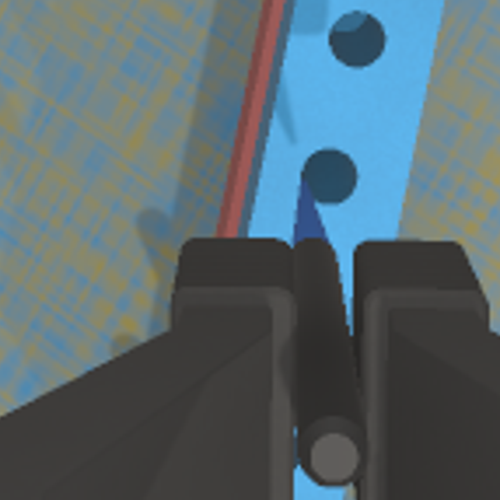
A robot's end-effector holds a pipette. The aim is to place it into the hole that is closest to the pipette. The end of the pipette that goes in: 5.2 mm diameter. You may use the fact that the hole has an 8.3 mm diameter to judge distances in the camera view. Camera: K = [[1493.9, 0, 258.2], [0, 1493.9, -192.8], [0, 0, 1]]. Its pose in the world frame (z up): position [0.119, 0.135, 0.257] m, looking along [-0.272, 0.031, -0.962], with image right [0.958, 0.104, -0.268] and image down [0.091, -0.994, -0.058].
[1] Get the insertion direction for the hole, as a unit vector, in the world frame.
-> [-0.27, 0.03, -0.96]
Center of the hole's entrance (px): (329, 176)
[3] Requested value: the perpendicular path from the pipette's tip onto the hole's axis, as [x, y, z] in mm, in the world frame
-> [3.9, -0.8, -1.1]
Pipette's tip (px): (303, 183)
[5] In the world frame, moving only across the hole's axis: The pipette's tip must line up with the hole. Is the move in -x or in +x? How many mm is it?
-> +x, 3.9 mm
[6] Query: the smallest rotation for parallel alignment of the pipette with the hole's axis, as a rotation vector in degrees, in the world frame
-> [0, 0, 0]
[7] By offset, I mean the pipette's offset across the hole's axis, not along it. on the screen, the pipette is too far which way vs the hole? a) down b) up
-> b
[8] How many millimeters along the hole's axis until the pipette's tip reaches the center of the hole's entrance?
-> Can't tell exactly from nearly end-on: probably 1 to 25 mm. A look from the side would help.
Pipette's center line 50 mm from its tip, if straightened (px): (316, 300)
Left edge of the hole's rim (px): (300, 176)
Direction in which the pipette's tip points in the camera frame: [0.00, 0.00, 1.00]
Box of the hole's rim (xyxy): [301, 148, 357, 205]
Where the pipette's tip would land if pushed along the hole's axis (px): (302, 168)
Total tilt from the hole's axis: 0 degrees
